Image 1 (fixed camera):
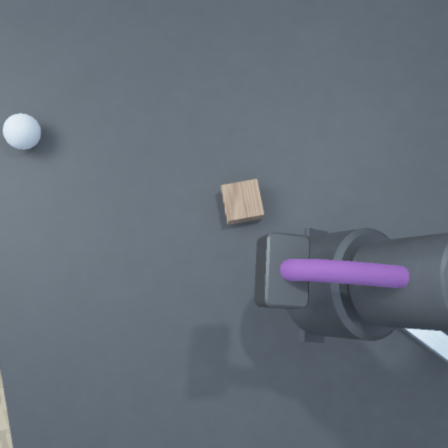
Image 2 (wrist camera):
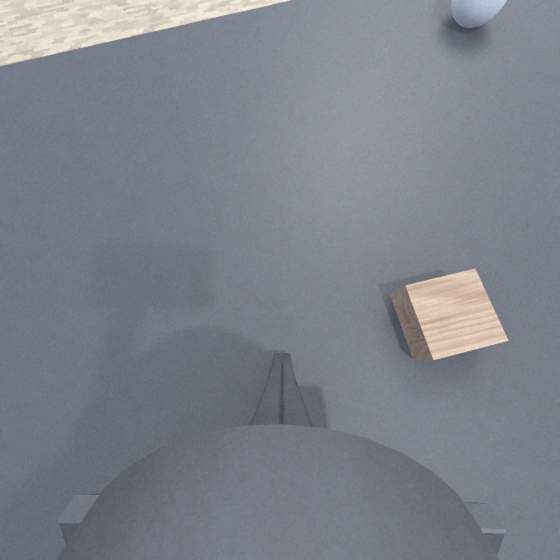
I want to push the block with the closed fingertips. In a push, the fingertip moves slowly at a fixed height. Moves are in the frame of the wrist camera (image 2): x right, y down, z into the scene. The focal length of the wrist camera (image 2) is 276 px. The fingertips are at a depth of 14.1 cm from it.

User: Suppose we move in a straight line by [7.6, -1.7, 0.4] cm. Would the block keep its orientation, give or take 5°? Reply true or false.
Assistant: true
